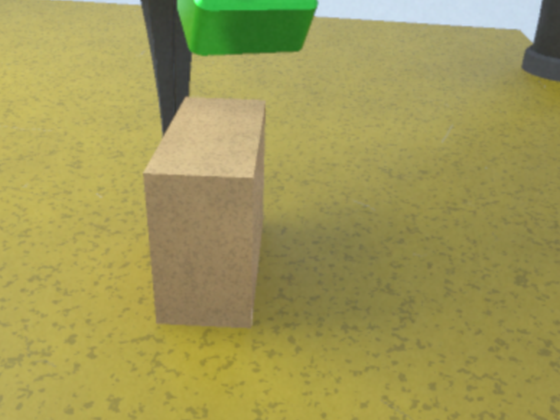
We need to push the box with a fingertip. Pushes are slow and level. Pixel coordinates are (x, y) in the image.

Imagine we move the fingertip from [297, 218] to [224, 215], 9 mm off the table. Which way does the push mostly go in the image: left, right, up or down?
left

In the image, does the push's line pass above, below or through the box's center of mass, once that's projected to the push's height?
Above it

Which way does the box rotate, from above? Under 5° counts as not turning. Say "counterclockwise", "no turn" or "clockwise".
counterclockwise
